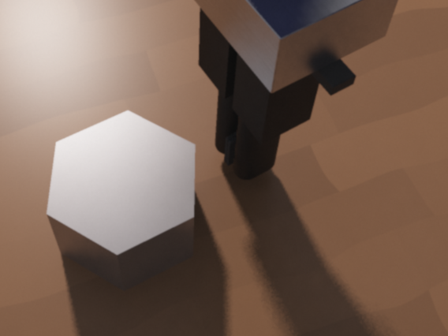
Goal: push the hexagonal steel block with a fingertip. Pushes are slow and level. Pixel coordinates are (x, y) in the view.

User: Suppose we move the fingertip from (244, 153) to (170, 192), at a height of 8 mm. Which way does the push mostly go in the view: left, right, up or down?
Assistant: left

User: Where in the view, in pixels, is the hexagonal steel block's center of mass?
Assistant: (126, 200)

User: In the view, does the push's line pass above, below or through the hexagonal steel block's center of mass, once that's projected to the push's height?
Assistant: Through it

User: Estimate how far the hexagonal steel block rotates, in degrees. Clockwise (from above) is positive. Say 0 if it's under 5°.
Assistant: 0
